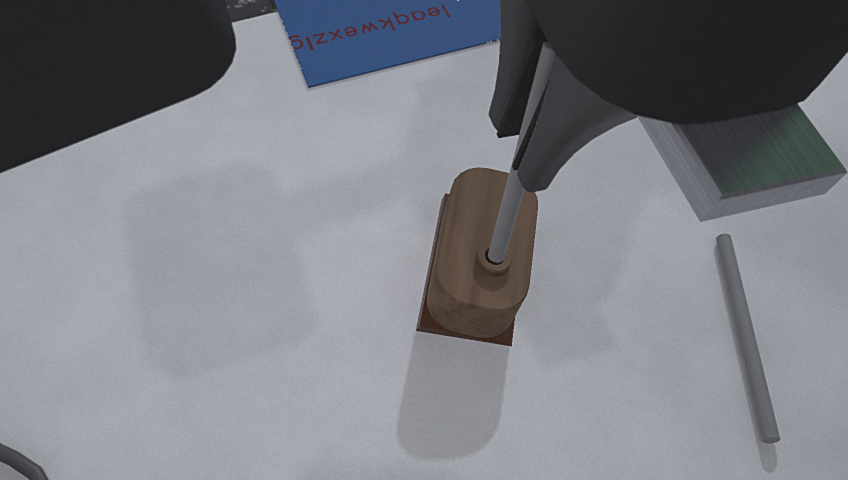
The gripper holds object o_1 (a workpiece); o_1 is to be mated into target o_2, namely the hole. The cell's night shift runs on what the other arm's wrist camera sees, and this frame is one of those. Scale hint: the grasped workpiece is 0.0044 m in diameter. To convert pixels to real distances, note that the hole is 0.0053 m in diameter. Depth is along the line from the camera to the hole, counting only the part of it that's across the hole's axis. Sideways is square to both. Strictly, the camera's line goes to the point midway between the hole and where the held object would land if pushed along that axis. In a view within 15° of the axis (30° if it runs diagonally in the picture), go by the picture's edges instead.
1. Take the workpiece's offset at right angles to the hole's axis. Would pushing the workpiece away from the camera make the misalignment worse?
No
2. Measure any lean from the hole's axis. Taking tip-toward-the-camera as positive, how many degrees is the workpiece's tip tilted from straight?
8 degrees
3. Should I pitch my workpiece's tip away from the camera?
Yes.
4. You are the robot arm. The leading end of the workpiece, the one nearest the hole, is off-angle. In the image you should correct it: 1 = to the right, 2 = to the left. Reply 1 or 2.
2
